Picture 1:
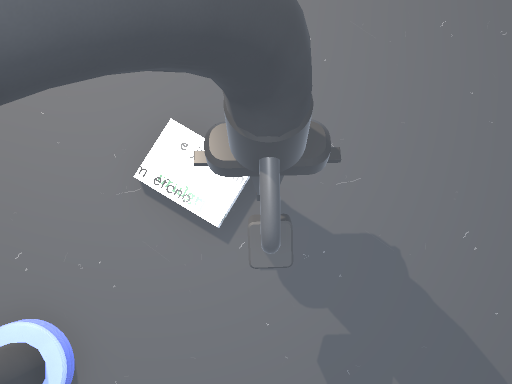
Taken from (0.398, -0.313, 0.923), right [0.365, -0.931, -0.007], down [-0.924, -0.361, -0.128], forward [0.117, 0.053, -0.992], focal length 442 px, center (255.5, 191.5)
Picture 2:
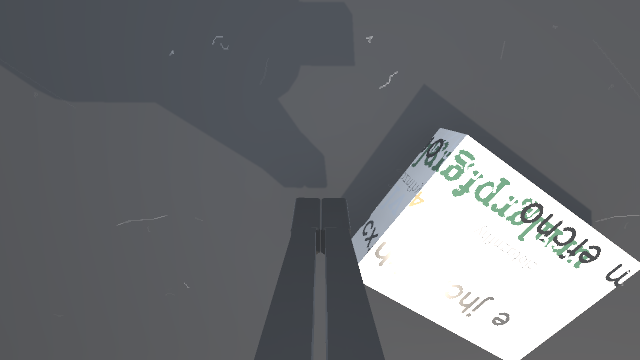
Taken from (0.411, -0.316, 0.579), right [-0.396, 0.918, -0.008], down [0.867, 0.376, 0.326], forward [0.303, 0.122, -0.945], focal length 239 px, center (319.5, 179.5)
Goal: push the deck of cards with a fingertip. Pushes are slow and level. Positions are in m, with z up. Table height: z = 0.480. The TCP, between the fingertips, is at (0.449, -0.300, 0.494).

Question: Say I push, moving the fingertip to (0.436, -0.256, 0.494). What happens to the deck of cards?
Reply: It slides, and turns clockwise by about 5° (seen from above).

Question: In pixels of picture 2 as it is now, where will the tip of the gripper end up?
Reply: (434, 222)

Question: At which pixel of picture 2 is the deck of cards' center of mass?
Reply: (479, 255)

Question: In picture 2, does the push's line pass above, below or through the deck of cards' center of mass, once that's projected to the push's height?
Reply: Above it

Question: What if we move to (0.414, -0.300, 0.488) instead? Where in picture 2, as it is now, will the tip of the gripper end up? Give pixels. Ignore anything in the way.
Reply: (358, 124)

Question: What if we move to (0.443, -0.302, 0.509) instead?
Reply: (323, 211)
